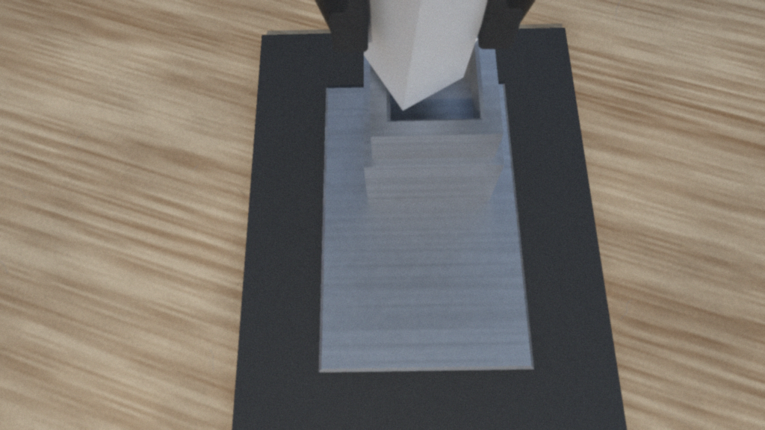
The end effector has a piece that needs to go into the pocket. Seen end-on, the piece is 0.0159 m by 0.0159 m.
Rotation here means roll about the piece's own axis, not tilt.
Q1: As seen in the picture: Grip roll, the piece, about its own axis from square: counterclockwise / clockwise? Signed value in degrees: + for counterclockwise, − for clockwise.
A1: 31
